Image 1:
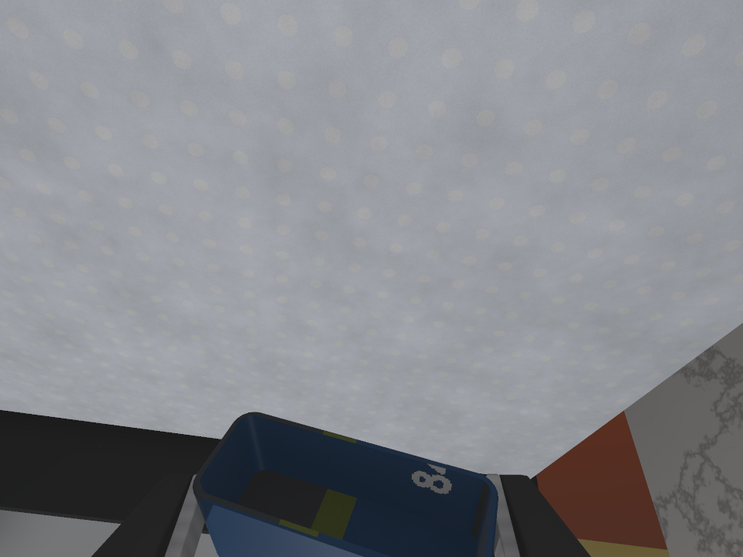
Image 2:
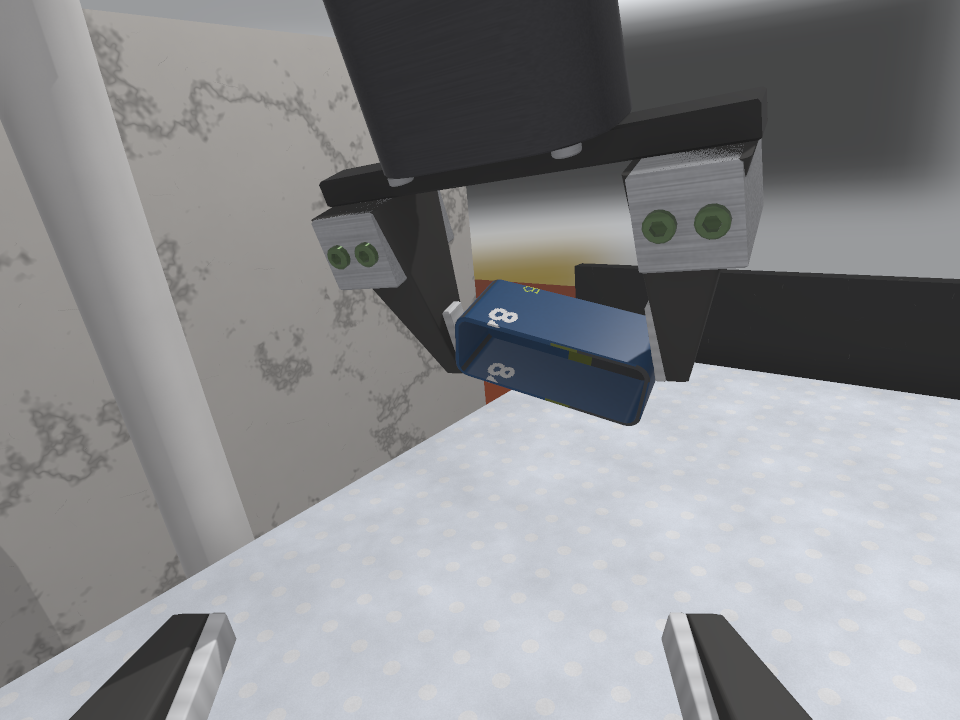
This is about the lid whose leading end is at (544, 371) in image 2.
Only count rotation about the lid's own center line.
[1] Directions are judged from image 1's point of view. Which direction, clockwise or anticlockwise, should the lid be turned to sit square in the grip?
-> anticlockwise
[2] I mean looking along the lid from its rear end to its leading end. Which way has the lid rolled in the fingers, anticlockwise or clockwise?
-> anticlockwise
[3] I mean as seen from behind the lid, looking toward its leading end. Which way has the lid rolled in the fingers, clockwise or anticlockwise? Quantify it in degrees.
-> 18° anticlockwise
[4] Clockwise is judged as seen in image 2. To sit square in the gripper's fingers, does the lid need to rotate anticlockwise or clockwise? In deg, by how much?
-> 18° anticlockwise
